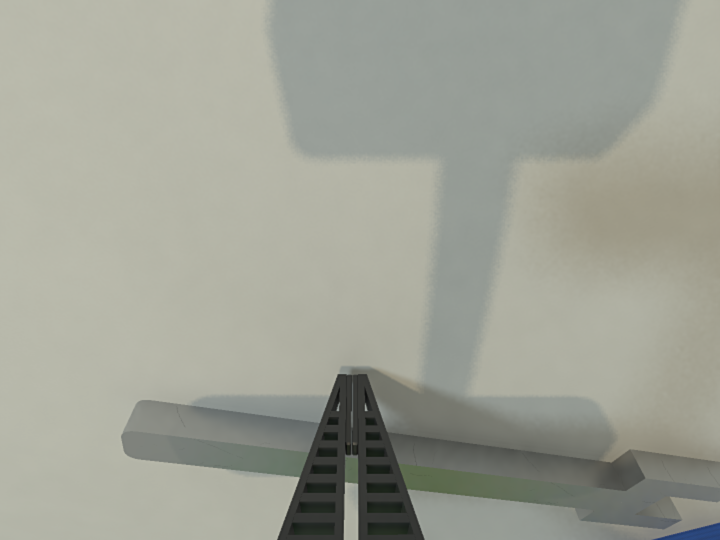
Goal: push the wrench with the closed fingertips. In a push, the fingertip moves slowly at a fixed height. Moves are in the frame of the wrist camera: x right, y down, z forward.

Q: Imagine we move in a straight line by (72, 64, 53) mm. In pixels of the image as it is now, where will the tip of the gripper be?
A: (512, 489)

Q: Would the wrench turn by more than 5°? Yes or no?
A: No
